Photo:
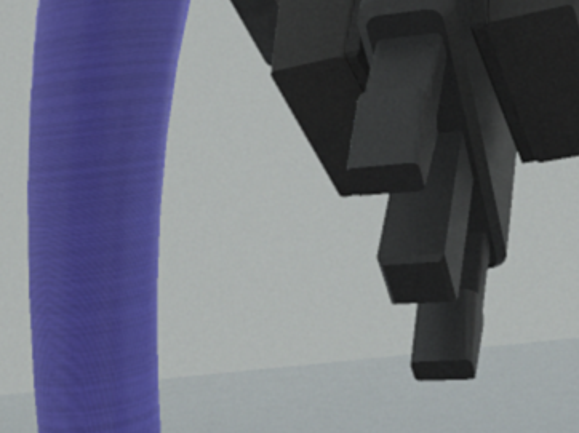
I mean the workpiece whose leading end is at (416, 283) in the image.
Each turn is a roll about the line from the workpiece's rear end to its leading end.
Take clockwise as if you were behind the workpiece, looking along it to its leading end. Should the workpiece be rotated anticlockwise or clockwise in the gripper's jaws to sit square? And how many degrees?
clockwise, 7°
